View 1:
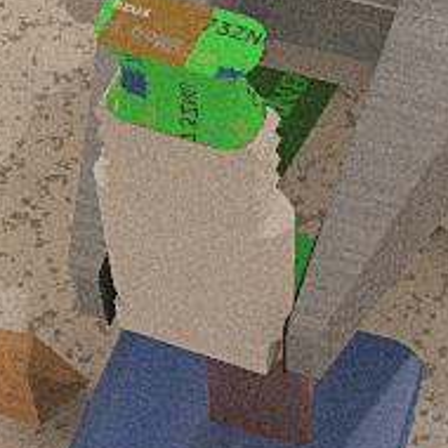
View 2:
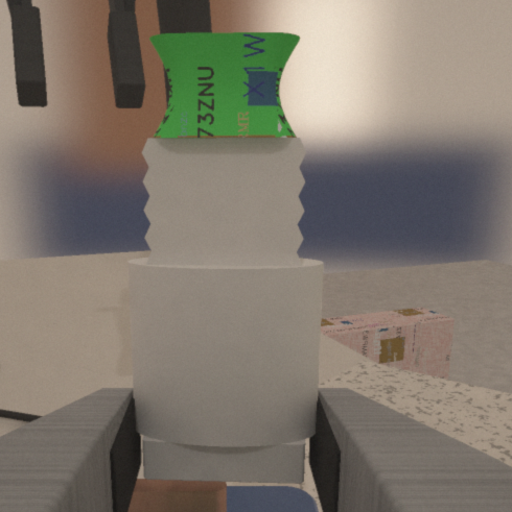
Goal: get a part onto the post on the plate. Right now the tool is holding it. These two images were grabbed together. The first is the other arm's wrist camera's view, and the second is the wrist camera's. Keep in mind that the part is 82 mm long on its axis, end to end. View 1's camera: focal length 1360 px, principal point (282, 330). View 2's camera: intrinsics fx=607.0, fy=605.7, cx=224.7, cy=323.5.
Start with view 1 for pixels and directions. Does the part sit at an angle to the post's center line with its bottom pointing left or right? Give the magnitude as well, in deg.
Right, 1 degree
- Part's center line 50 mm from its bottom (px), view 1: (190, 165)
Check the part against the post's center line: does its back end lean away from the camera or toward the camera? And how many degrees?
Toward, 1 degree
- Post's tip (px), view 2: (170, 484)
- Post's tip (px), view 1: (259, 345)
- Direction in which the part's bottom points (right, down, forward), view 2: [0.00, 0.97, 0.26]
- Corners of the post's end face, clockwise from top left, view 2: (117, 478), (225, 478), (225, 491), (112, 491)
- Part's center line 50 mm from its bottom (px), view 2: (224, 223)
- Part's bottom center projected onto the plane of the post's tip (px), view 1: (204, 334)
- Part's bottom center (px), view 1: (203, 324)
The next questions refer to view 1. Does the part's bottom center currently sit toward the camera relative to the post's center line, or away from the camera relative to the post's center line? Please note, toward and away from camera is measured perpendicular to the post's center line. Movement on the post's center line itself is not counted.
Away
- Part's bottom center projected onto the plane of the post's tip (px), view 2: (225, 482)
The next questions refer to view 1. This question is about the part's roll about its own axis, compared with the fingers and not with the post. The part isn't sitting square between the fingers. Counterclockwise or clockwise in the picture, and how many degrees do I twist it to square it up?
Counterclockwise, 3°
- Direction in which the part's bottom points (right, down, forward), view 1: [-0.01, 0.53, 0.85]
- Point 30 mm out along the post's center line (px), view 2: (165, 348)
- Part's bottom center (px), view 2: (224, 465)
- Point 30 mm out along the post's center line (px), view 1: (260, 257)
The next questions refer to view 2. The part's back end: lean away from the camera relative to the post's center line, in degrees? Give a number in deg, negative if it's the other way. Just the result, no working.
1
